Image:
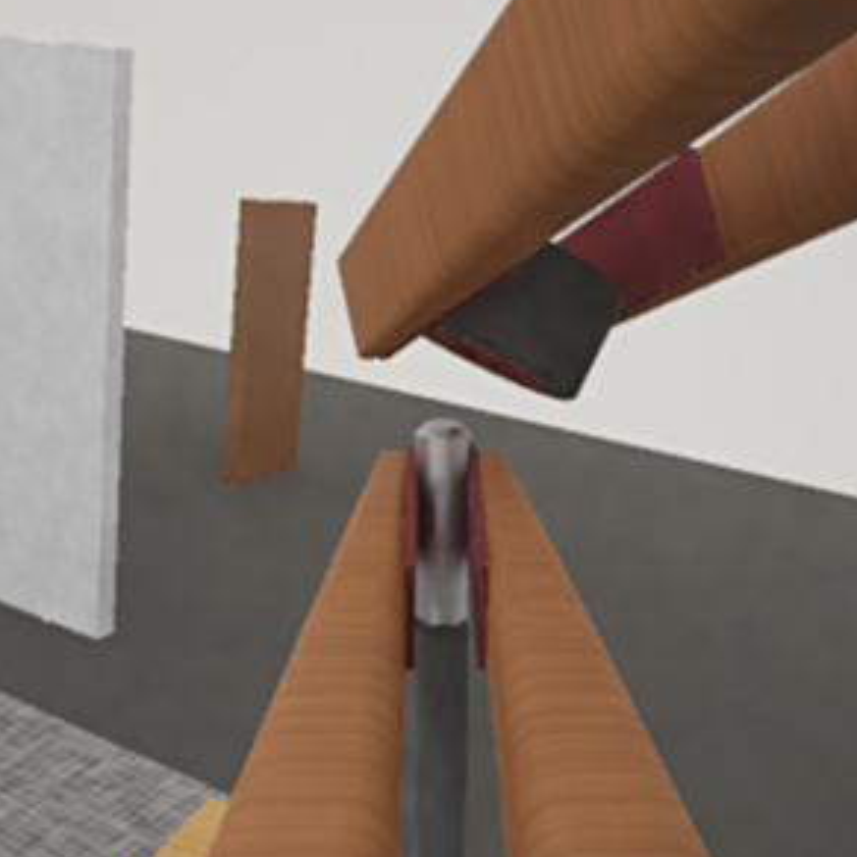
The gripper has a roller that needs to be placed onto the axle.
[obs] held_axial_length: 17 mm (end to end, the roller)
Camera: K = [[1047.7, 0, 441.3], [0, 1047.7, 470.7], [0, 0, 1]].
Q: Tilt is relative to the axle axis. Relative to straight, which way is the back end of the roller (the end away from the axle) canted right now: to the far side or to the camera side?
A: Far side
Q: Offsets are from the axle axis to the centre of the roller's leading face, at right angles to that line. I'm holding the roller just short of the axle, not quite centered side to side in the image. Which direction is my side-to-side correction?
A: Leftward.
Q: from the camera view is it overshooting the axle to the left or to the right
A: to the right
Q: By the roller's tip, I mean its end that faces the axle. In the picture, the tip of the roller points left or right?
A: left
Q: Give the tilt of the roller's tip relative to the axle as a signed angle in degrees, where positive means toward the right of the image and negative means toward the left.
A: -26°
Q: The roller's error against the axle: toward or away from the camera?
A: Away
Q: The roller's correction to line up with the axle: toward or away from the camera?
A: Toward
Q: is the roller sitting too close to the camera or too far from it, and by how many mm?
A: too far from the camera, 3.3 mm
